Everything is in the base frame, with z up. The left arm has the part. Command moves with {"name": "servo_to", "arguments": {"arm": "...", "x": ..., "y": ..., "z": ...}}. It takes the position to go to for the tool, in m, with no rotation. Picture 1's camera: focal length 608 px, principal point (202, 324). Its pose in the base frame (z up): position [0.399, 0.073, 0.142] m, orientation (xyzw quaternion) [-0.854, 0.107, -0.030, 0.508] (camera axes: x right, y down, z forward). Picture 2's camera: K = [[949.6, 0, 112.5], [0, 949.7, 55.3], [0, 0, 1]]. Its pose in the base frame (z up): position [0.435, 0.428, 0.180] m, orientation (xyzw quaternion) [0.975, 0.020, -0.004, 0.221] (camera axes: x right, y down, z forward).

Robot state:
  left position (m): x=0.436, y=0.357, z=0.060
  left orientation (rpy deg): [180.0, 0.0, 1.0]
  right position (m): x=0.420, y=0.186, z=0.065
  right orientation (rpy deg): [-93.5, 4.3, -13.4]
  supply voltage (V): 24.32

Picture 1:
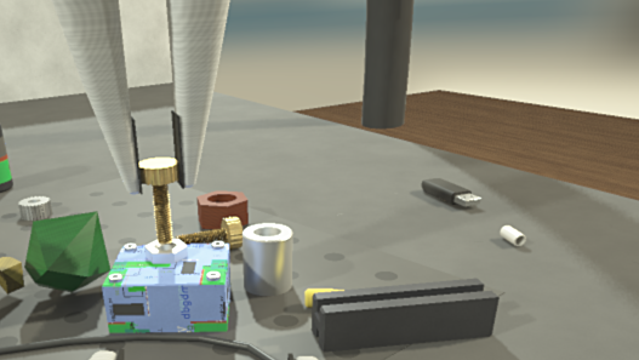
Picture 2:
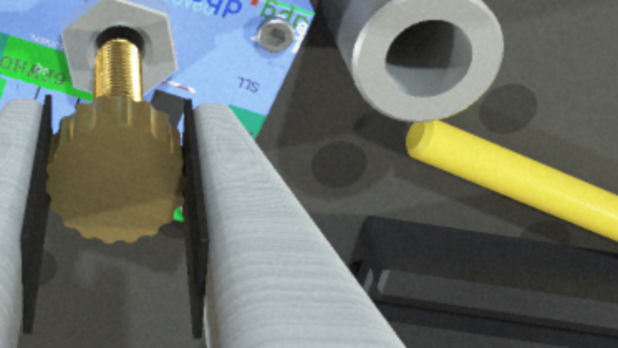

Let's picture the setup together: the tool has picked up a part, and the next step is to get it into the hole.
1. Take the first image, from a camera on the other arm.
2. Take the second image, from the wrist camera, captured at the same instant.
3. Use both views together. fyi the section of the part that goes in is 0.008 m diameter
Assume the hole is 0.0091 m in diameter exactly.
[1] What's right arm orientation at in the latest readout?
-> [-93.5, 4.3, -13.4]
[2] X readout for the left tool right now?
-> 0.436 m
